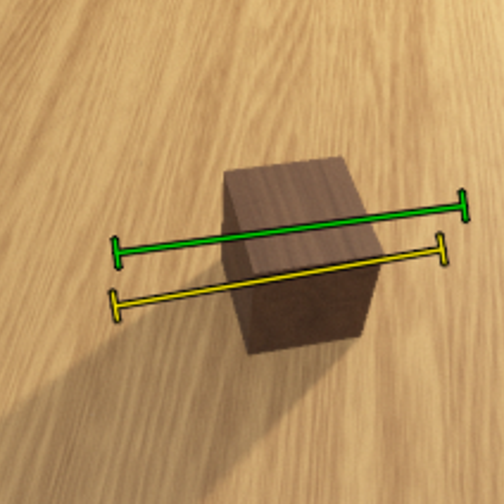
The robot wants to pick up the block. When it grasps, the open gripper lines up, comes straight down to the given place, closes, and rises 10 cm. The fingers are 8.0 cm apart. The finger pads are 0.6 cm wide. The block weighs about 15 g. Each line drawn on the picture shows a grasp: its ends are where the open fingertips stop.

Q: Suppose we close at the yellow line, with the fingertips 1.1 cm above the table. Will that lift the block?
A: Yes.
